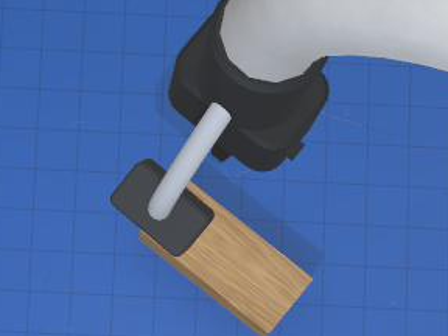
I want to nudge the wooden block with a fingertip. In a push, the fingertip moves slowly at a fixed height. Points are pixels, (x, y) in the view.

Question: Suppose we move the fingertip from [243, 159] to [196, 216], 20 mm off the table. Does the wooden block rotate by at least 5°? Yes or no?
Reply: Yes
